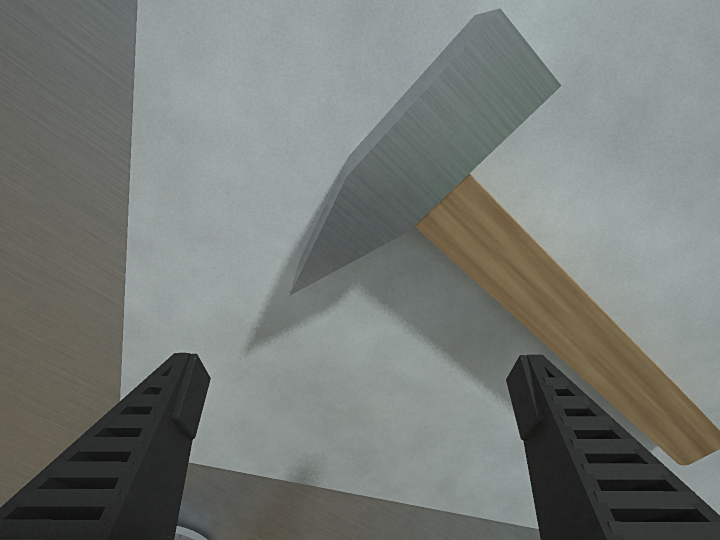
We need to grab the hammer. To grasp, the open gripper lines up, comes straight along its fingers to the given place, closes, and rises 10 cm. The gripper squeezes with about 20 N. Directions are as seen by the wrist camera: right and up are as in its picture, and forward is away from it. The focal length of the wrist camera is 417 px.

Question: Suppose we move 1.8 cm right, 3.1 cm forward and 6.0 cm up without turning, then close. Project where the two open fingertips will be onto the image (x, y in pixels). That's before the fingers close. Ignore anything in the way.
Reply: (282, 191) and (530, 193)

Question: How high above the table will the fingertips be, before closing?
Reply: 2.4 cm

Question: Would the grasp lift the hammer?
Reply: No.
